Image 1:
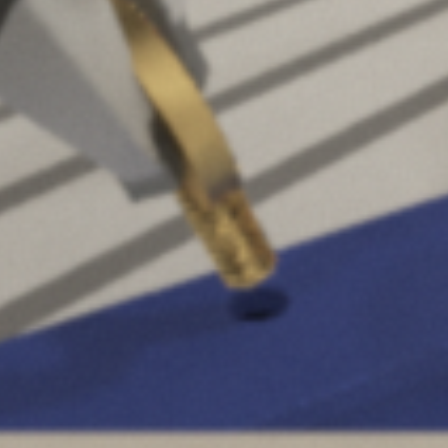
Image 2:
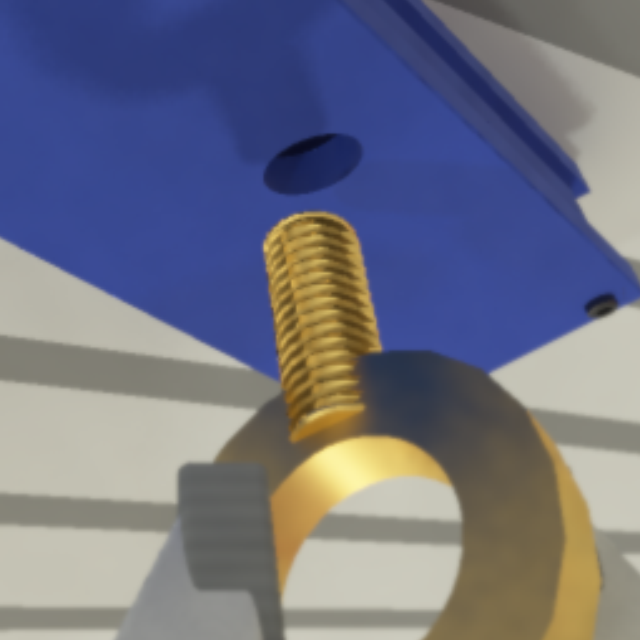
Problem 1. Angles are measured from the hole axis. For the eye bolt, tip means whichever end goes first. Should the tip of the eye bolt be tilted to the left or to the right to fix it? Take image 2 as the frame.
The tip should be tilted to the left.
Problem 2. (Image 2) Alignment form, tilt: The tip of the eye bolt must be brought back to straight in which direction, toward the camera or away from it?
The tip must be brought back 19.6° toward the camera.
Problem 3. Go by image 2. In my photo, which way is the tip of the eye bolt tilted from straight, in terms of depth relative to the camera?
Away from the camera
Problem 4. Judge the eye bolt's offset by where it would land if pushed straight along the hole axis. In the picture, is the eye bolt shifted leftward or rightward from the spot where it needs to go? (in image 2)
It's shifted leftward.
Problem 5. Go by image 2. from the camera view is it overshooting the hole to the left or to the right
to the left
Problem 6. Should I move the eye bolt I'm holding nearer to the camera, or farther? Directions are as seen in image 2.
I should move it farther.
